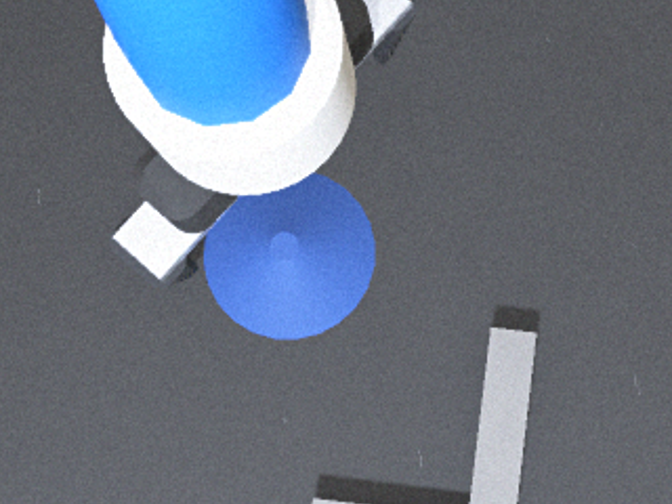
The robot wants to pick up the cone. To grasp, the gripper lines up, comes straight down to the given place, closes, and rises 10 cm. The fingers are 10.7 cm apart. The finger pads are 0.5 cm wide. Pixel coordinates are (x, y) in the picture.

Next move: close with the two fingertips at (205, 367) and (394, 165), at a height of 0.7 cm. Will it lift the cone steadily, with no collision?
No.
